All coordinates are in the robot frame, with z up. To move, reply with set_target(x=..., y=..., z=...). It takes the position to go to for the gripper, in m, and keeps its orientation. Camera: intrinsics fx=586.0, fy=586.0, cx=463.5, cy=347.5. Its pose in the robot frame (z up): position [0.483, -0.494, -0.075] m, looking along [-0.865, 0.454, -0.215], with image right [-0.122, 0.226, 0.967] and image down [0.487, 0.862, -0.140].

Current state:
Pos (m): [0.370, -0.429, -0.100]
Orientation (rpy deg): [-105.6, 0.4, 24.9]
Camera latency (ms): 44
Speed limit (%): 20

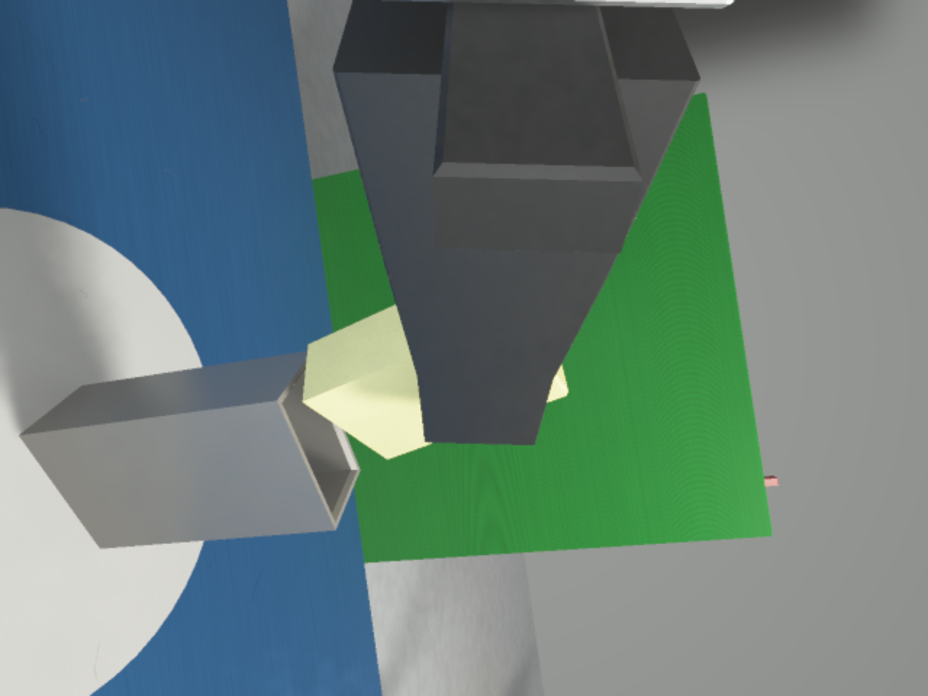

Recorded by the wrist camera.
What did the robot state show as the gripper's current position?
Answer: [0.370, -0.429, -0.100]
